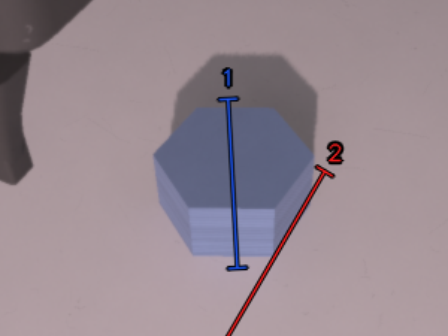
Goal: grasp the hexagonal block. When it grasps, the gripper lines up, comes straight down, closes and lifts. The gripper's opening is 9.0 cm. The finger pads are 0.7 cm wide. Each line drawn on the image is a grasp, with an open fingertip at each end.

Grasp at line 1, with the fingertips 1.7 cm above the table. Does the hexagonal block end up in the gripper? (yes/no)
yes
